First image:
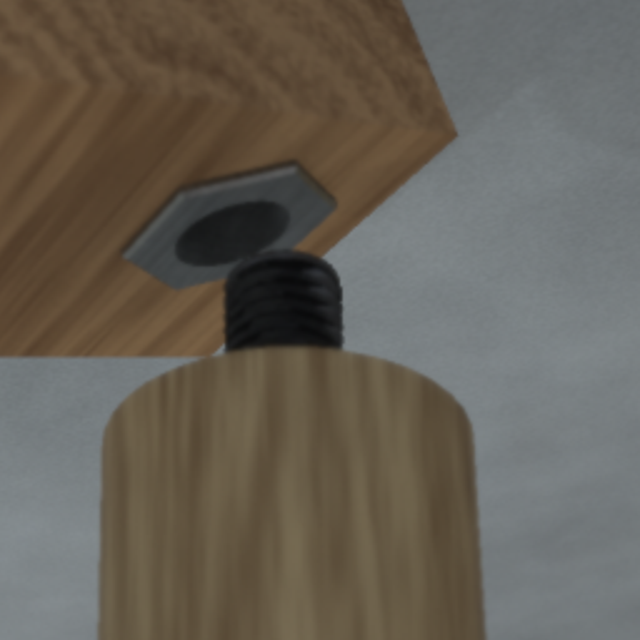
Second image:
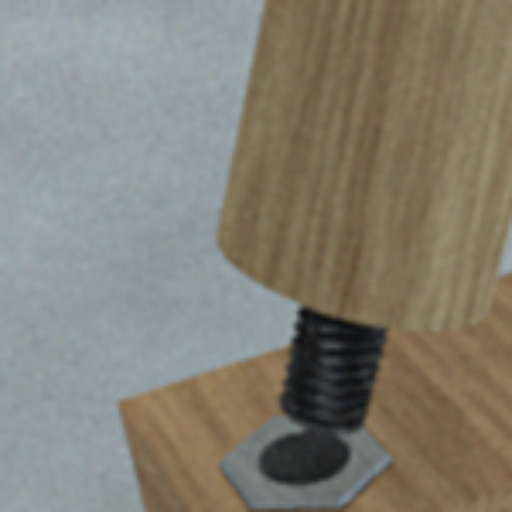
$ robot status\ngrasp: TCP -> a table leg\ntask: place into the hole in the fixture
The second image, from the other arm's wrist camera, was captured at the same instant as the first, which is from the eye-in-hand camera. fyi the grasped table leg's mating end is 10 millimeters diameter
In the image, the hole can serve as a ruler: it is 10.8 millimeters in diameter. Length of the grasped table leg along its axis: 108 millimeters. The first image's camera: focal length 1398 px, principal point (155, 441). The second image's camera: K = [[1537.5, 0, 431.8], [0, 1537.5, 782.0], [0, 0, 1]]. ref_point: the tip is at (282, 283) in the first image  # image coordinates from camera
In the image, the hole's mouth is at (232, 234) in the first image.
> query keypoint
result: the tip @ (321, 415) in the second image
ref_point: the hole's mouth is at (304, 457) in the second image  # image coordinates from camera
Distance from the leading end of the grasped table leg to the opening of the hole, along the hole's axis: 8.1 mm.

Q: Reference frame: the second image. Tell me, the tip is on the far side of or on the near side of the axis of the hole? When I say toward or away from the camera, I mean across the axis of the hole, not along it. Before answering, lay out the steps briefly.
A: The second image: tip at (321, 415), hole at (304, 457)
The first image: tip at (282, 283), hole at (232, 234)
Let g be the gap along the axis, d the offset away from the second image's camera, and s the offset to the right in the second image
s ≈ 2.6 mm
In the second image it looks 4.2 mm out along the axis: 0.82 g + 0.57 d = 4.2
In the first image it looks 2.6 mm across the axis (right is positive): -0.89 d - 0.46 s = 2.6
Solving: g = 8.1 mm, d = -4.3 mm
=> near side

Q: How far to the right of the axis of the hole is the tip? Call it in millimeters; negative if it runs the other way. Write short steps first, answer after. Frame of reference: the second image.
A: Tip at (321, 415), hole at (304, 457)
Gap along the axis ≈ 8.1 mm
Pushed straight in, it lands at (330, 476)
Its miss has a component of 23.1 px right
Scale that way ≈ 8.86 px/mm
Offset = 23.1 / 8.86 = 2.6 mm
=> +2.6

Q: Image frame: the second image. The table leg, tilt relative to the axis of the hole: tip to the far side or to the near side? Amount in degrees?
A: 7° to the near side

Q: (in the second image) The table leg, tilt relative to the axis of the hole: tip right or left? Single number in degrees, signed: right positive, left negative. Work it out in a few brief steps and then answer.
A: Tip at (321, 415)
30 mm back along its center line: (386, 133)
If it were straight, that would be at (281, 142)
The difference has a component of 105.9 px right
At about 10.49 px/mm, that's 105.9 / 10.49 = 10.1 mm
Its back end leans asin(10.1 / 30) = 20° that way, so its tip points left
=> -20

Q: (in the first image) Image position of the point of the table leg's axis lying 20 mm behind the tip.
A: (286, 490)

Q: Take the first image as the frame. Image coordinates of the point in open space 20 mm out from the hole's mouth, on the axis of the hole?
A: (301, 436)

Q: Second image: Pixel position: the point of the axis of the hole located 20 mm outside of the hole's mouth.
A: (278, 298)

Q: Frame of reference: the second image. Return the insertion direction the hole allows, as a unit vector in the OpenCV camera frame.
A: [0.07, 0.68, 0.73]

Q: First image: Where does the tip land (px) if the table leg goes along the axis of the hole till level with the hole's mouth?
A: (254, 203)
